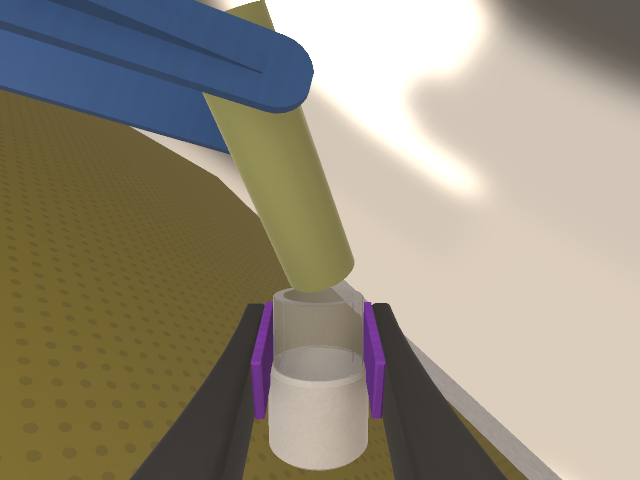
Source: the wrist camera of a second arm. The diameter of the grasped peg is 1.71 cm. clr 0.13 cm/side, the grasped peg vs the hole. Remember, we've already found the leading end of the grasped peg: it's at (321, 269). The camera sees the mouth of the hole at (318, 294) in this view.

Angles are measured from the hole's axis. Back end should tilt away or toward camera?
away
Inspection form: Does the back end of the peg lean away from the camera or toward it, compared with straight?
The back end leans 25° toward the camera.
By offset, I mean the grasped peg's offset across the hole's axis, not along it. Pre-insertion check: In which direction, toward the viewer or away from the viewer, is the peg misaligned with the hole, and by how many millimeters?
Toward the viewer, 11.2 mm
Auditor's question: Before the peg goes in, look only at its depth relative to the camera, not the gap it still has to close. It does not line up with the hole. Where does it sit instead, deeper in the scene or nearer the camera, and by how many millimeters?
Nearer the camera, 11.2 mm
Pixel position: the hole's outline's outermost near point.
(318, 302)
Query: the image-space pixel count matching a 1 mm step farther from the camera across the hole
0.8
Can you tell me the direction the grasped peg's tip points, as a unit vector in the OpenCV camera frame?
[0.32, 0.83, 0.46]
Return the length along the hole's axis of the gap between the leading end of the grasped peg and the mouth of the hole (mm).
8.7
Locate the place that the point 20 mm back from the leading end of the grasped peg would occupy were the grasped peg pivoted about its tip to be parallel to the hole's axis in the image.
(321, 188)
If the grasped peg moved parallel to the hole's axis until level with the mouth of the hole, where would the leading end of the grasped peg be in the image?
(321, 304)
